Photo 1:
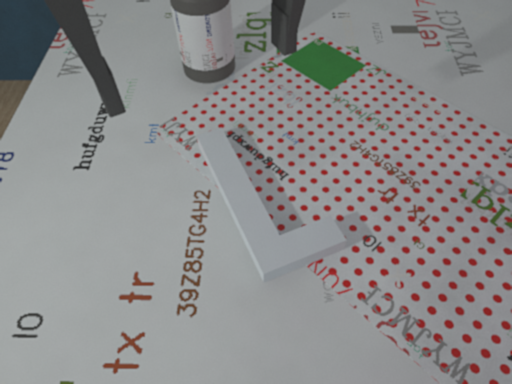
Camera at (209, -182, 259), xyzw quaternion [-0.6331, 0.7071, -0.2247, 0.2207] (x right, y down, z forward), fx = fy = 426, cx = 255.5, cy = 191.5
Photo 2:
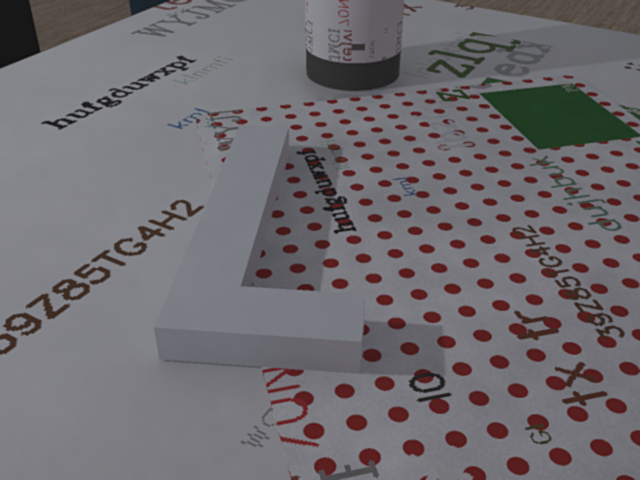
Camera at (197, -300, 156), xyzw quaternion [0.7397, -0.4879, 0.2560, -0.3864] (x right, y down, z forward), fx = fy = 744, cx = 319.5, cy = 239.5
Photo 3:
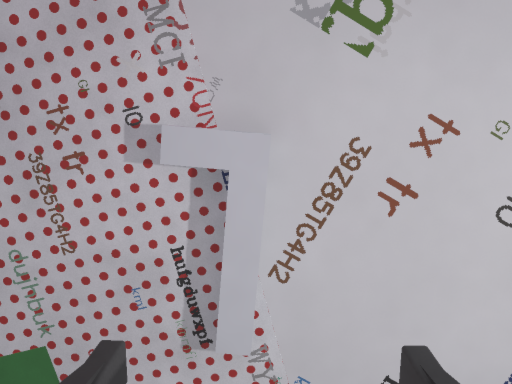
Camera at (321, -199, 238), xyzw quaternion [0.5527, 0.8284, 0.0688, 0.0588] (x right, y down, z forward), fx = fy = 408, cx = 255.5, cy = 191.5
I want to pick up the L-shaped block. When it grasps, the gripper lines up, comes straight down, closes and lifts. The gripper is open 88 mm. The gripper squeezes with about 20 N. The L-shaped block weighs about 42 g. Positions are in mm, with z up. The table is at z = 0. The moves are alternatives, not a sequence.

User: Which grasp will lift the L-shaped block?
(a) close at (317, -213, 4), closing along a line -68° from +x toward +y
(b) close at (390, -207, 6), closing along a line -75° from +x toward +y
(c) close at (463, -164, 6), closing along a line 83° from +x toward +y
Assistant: (b)

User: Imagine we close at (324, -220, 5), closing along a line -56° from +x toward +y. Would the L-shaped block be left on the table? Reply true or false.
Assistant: true

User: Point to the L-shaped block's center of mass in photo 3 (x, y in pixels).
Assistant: (232, 224)

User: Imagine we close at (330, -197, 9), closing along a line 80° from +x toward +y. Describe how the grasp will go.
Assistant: A finger catches its edge, and pushes it aside.

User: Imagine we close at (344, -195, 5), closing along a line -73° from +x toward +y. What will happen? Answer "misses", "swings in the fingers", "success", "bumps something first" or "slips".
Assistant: bumps something first

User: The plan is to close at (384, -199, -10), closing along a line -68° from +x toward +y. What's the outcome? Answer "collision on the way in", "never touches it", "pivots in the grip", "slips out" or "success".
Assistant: collision on the way in

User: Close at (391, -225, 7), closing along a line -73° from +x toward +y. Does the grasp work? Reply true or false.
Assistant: false
